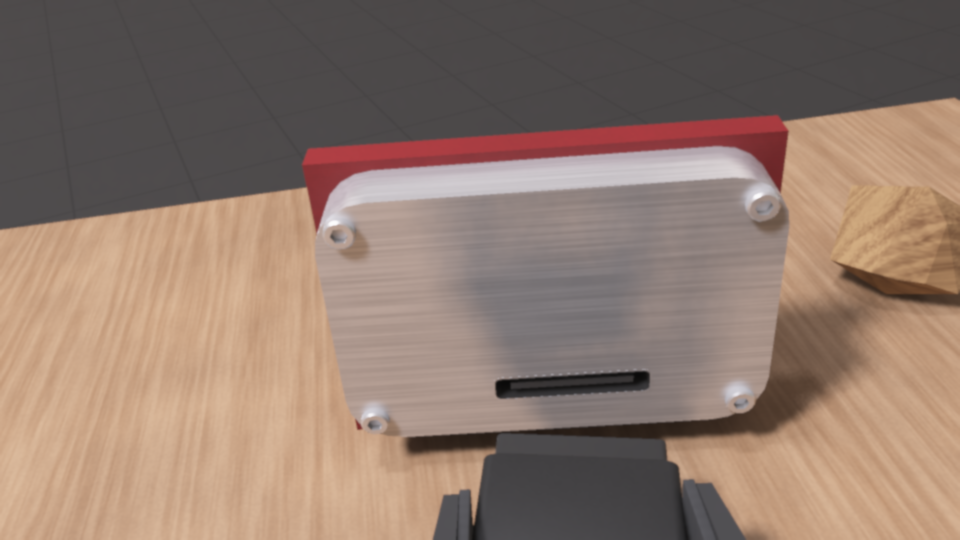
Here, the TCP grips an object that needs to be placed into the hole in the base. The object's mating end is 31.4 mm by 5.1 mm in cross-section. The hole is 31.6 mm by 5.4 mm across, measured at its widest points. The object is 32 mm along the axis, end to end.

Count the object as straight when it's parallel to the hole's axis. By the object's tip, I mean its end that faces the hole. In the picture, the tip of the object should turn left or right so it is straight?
left

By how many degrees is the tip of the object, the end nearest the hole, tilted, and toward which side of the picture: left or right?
6.9° to the right

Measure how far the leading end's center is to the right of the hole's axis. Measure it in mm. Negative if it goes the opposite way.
0.0

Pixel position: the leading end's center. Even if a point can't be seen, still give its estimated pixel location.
(580, 445)

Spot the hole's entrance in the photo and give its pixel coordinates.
(572, 384)

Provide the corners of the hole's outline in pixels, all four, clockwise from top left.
(494, 379), (650, 370), (649, 390), (496, 399)

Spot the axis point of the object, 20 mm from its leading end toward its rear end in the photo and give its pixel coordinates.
(578, 530)

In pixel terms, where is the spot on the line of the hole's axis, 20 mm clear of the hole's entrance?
(582, 455)

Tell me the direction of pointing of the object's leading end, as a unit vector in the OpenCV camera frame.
[0.12, -0.56, 0.82]

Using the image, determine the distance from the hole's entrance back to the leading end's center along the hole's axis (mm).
17.3 mm

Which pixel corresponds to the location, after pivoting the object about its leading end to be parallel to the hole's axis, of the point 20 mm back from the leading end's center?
(592, 530)

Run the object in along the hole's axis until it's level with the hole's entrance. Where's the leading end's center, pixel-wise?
(572, 384)
